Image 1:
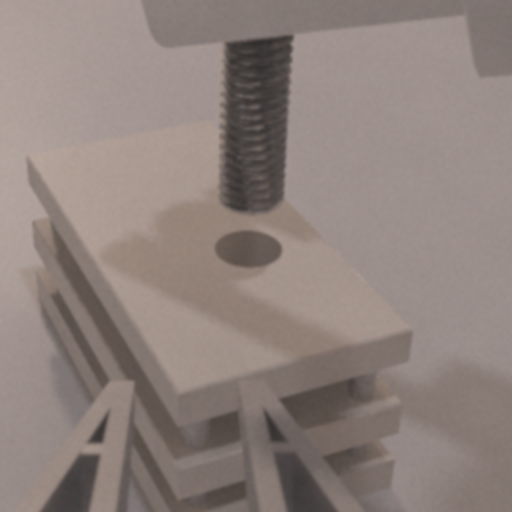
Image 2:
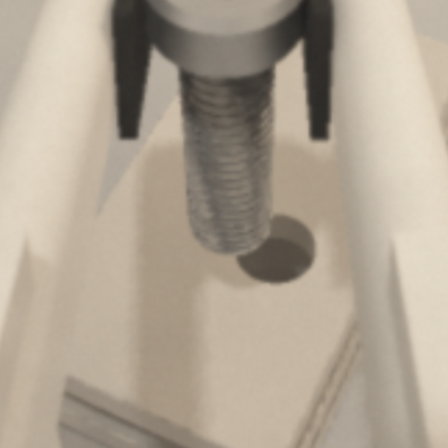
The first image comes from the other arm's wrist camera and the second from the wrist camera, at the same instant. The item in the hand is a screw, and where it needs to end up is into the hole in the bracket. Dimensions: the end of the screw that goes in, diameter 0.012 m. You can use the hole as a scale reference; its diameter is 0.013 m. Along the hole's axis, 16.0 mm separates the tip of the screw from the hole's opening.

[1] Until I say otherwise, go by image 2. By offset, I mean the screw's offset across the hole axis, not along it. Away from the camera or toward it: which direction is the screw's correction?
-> Away from the camera.

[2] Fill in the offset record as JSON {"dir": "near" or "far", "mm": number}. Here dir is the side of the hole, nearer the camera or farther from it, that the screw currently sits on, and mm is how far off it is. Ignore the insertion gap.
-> {"dir": "near", "mm": 5.4}

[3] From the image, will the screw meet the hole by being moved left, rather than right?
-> No

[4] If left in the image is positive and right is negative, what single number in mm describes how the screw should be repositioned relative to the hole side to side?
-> -6.7 mm
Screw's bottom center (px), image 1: (250, 199)
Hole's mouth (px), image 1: (248, 248)
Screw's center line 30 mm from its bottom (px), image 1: (257, 40)
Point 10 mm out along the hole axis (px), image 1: (250, 203)
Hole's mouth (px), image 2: (275, 248)
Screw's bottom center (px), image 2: (230, 222)
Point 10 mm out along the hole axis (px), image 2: (276, 213)
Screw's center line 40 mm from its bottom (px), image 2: (225, 35)
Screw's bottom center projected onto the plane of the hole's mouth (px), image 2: (232, 277)
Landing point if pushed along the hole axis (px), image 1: (248, 274)
